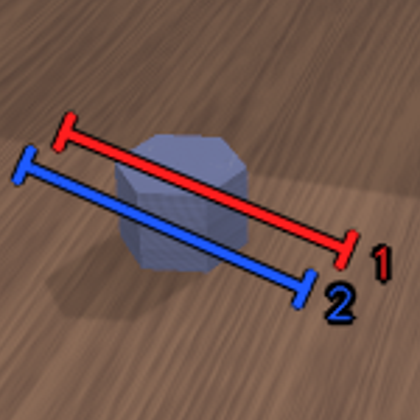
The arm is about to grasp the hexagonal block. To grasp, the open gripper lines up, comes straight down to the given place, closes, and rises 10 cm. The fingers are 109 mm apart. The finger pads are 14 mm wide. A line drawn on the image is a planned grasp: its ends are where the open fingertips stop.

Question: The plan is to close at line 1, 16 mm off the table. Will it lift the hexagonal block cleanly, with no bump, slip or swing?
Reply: Yes.
